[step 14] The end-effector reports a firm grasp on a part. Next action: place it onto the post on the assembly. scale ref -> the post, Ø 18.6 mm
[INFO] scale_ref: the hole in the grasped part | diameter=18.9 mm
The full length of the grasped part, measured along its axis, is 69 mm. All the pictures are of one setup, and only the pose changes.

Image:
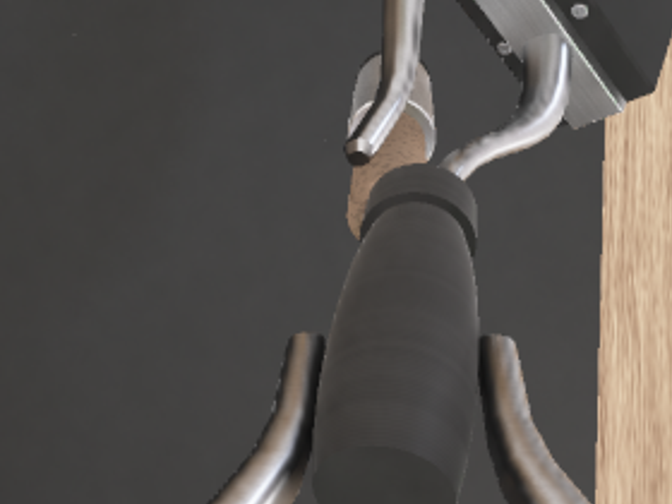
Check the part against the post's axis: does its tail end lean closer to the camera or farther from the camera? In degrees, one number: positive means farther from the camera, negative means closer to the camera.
3
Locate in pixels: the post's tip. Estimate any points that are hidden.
(388, 221)

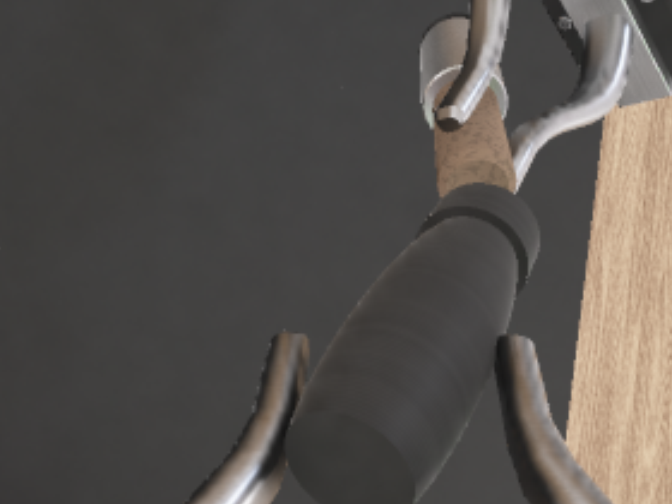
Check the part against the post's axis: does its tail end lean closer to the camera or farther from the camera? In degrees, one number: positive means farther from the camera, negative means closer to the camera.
-10
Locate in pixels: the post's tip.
(477, 187)

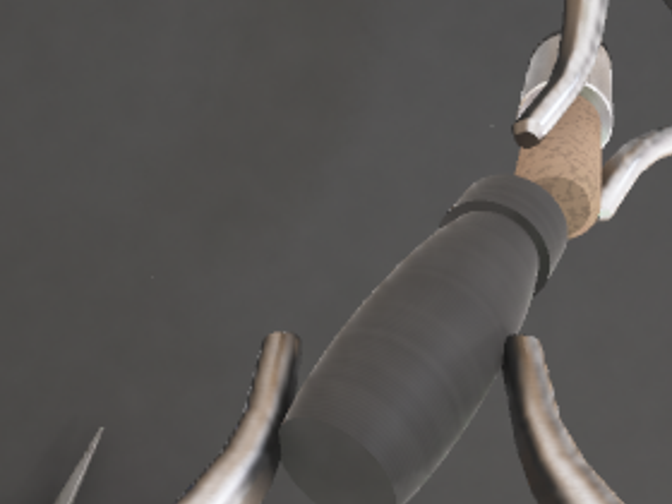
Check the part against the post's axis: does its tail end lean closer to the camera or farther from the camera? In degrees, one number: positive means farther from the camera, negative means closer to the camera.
2
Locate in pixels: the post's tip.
(553, 207)

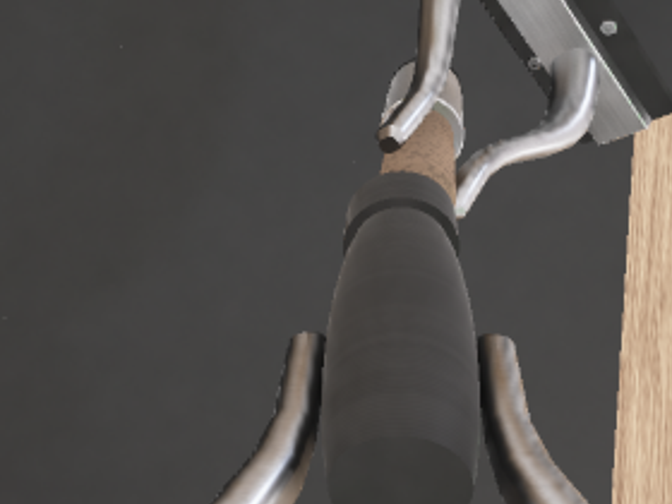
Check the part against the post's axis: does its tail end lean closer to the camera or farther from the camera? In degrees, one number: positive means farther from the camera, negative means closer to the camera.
3
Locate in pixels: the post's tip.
(415, 203)

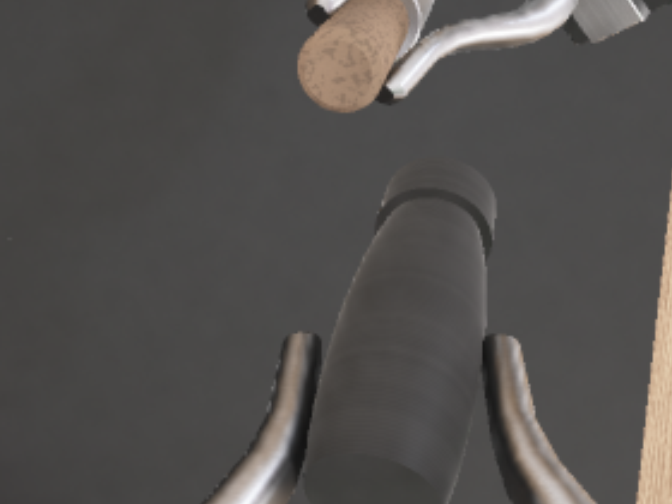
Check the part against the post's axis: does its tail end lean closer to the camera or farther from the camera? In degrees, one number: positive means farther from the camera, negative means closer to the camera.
6
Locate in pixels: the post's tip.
(338, 74)
